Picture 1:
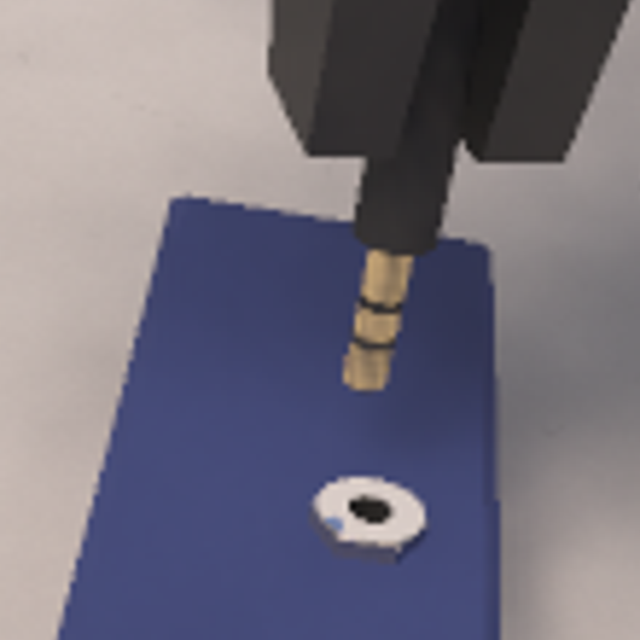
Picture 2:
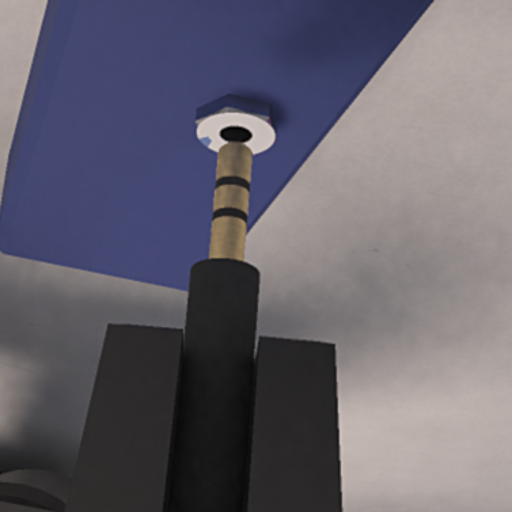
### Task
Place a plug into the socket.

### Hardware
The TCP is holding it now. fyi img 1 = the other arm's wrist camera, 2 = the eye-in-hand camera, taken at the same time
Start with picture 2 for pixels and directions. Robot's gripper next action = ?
Shift the plug 8.2 mm farther from the camera. Then guide it straight in.
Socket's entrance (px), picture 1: (370, 509)
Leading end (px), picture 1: (363, 384)
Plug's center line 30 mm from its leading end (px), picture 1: (431, 49)
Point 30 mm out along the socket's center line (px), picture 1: (441, 177)
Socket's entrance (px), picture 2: (235, 134)
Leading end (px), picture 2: (235, 147)
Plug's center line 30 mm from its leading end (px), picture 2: (212, 428)
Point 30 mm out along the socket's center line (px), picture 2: (212, 388)
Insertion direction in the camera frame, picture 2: [0.10, -0.95, 0.28]
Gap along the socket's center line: 6.6 mm
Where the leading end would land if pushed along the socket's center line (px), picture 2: (240, 92)
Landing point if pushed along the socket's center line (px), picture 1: (349, 451)
